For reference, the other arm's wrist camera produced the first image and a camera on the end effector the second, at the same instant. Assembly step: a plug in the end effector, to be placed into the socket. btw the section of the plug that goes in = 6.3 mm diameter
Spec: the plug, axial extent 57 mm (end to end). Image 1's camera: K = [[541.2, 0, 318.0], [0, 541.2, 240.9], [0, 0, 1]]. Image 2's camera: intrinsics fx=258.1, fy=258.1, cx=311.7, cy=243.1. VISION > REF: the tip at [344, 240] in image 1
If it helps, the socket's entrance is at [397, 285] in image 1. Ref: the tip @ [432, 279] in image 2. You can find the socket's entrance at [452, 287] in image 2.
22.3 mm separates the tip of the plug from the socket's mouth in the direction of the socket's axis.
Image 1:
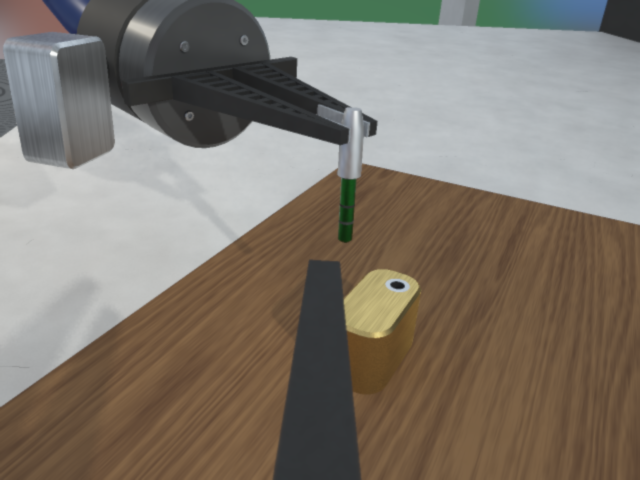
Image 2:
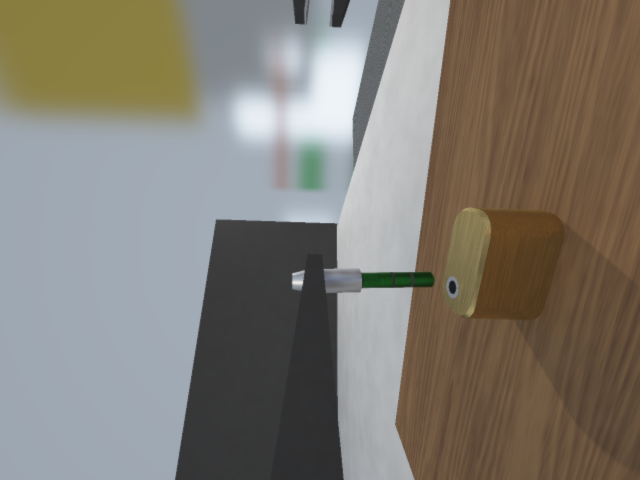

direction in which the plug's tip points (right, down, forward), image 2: [1.00, -0.01, 0.03]
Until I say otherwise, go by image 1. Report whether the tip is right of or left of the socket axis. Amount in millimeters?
left, 25 mm
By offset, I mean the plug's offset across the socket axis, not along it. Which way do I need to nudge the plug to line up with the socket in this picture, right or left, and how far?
Right, 25 mm
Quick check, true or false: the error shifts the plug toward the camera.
True
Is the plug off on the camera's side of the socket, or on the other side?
the camera's side
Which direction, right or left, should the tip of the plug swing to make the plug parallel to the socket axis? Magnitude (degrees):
left, 1°
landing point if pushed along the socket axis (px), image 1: [341, 283]
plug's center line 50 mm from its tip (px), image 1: [352, 126]
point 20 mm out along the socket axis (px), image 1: [402, 247]
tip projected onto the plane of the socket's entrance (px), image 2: [486, 281]
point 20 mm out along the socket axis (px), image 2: [412, 286]
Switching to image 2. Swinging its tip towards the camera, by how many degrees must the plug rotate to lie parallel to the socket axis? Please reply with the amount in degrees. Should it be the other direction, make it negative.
1
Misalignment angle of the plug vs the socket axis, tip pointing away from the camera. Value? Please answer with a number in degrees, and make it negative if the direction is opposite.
1
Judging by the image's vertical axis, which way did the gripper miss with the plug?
Up
